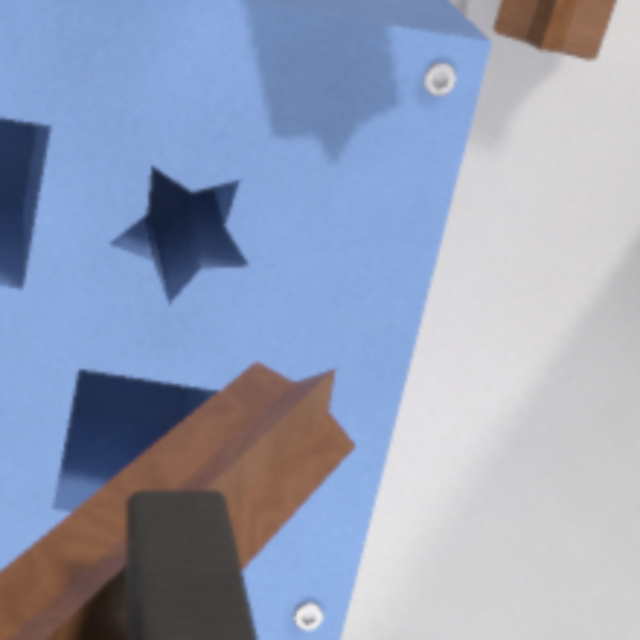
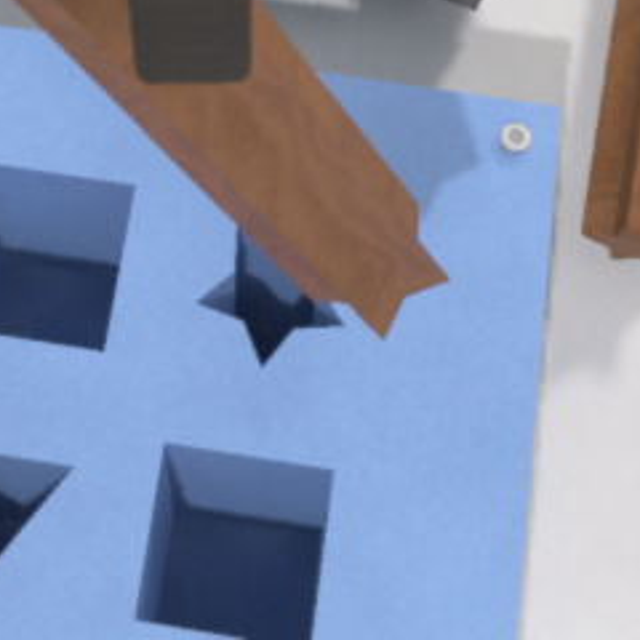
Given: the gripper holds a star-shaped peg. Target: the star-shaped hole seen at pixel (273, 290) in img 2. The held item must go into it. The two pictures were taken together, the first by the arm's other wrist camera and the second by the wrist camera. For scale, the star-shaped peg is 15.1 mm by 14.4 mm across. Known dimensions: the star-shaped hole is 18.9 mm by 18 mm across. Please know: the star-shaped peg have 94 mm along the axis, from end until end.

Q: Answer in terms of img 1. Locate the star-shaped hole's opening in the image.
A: (183, 232)
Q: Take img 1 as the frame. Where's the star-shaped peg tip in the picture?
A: (294, 417)
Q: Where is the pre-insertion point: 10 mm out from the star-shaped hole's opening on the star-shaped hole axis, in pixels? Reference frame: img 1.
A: (189, 253)
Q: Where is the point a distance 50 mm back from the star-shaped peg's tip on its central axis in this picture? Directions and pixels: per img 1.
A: (158, 546)
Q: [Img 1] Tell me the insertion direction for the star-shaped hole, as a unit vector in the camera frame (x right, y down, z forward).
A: [0.02, -0.43, 0.90]
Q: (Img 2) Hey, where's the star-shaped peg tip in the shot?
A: (381, 270)
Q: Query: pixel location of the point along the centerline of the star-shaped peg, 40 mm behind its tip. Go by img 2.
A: (240, 110)
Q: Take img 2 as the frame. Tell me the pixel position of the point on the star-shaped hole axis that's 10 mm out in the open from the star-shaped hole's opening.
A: (274, 265)
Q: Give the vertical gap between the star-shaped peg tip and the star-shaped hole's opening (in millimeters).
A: 41.6 mm
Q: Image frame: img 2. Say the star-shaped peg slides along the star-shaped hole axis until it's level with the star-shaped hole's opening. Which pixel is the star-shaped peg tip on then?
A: (360, 375)
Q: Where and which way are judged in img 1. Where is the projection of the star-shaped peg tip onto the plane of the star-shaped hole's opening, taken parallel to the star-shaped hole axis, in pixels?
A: (259, 311)
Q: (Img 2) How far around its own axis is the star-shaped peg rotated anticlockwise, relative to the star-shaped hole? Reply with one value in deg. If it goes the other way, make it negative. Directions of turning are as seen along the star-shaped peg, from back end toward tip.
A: +10
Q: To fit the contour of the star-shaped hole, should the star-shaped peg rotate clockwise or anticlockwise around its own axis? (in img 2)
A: Clockwise
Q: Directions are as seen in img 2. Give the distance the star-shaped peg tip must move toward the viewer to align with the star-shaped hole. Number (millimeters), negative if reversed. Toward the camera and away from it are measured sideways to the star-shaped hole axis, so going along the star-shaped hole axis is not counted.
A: -9.1
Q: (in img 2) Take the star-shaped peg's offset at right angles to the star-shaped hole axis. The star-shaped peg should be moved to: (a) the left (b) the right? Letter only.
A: a
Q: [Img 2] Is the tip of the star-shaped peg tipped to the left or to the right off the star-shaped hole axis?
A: Right
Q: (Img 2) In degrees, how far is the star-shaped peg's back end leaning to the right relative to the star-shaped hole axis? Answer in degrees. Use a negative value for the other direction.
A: -22
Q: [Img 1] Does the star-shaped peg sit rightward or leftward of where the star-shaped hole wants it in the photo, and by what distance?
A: Rightward, 6.5 mm
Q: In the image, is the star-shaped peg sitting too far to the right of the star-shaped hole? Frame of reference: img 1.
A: Yes
